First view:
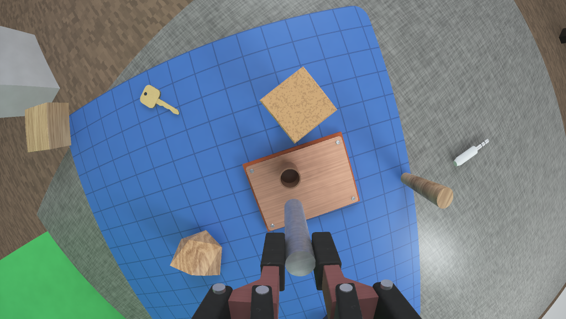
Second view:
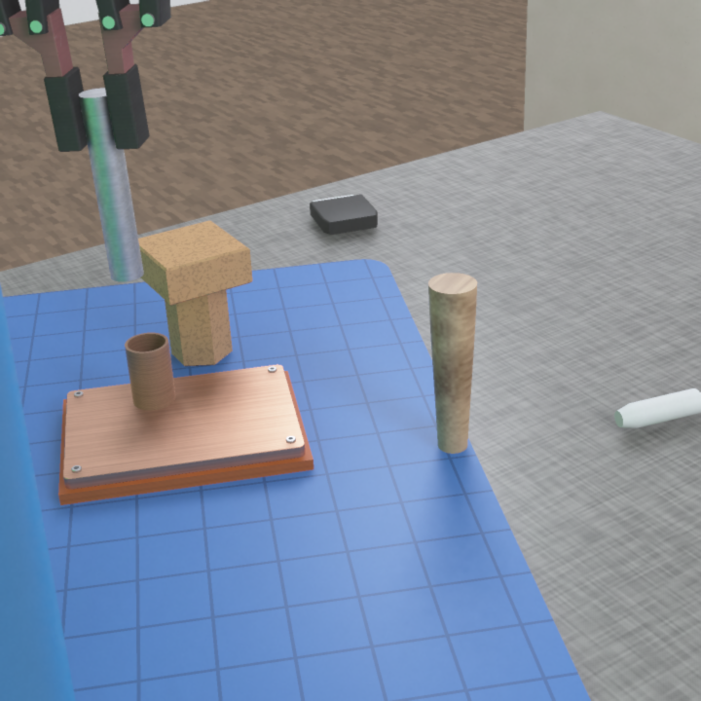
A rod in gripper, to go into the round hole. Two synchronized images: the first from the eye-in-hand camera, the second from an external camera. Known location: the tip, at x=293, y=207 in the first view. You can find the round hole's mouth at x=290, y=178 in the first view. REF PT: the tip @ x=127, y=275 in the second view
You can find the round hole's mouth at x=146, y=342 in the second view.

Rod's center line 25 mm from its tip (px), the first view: x=295, y=220
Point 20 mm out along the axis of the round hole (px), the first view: x=291, y=184
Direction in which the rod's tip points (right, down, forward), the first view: [-0.01, -0.16, 0.99]
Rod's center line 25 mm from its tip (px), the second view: x=117, y=219
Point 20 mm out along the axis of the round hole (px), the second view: x=140, y=302
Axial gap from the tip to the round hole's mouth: 39.3 mm
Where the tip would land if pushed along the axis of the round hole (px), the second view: x=139, y=356
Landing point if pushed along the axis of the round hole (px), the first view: x=290, y=192
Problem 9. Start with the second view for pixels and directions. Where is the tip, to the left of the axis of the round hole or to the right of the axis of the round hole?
Left
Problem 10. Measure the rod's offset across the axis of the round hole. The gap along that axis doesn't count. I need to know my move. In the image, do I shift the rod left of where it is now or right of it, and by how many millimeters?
Right of it, 4.0 mm
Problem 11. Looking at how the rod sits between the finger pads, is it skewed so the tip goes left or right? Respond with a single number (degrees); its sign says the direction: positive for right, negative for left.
-1
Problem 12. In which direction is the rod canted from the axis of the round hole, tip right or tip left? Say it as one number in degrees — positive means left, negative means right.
-1
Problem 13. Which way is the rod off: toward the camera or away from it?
Toward the camera, 12.0 mm.
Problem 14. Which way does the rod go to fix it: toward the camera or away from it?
Away from the camera, 12.0 mm.
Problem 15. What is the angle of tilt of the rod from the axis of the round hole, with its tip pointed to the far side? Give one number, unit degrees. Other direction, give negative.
-2
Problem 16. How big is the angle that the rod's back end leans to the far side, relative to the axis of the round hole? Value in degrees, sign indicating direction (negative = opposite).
2
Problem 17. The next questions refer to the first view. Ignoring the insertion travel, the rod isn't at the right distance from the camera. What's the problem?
It's too far from the camera.
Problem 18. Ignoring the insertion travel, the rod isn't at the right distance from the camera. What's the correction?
Bring it closer to the camera.
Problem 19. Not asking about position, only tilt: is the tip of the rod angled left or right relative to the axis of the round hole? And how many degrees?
1° right
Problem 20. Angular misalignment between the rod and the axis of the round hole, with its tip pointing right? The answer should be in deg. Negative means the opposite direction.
1
